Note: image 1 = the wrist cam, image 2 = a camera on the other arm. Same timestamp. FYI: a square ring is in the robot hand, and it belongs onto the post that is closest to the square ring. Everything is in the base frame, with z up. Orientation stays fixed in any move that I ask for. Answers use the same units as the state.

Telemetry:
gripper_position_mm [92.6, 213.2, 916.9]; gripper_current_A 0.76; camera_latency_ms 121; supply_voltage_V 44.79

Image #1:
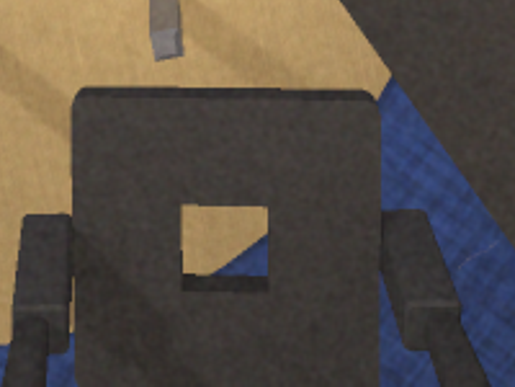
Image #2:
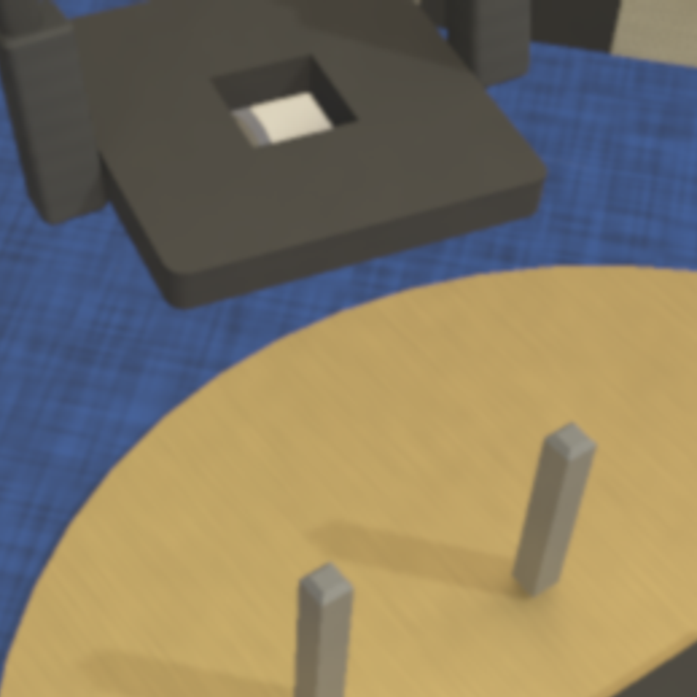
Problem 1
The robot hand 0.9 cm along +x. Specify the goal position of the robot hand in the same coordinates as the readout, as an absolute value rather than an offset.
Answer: [101.6, 213.2, 916.9]
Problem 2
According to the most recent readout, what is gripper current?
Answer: 0.76 A
